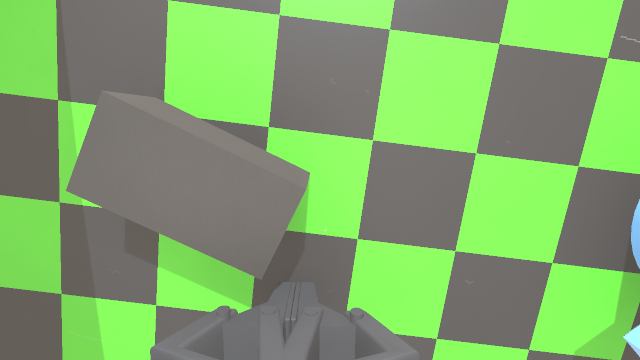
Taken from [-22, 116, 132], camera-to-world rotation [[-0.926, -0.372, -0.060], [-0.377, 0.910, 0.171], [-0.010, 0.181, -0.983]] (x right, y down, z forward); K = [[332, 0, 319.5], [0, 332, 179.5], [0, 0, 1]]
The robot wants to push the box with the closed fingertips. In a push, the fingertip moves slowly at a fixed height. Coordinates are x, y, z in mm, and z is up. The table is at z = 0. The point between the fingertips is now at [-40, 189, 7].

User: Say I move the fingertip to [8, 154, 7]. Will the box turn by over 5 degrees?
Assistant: Yes

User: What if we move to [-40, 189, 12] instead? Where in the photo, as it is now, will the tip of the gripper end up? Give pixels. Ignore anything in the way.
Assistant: [295, 309]
